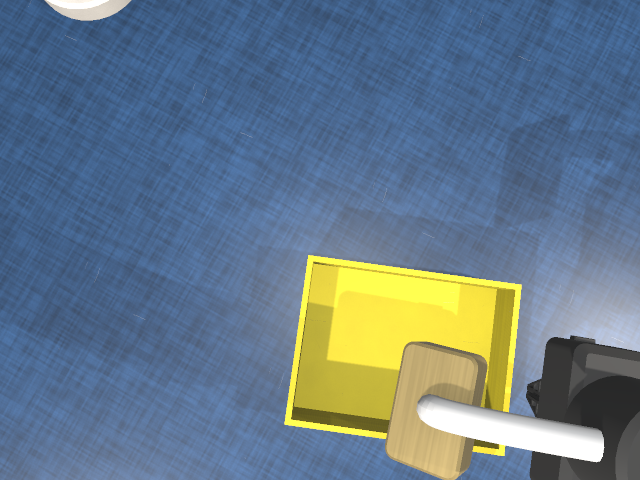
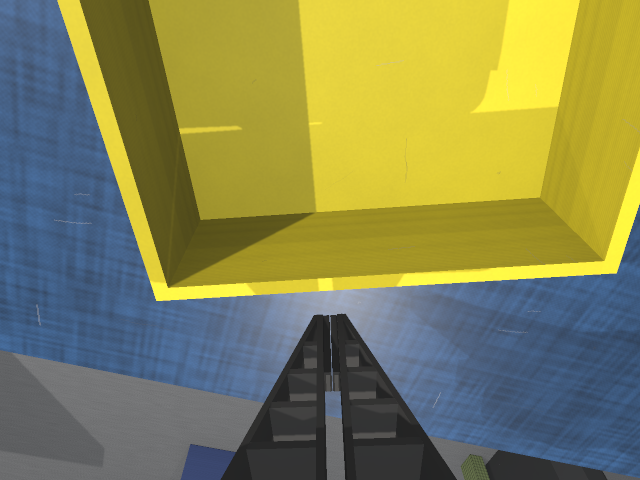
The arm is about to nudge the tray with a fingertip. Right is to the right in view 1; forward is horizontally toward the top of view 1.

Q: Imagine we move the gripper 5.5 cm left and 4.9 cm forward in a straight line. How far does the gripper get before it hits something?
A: About 1.6 cm
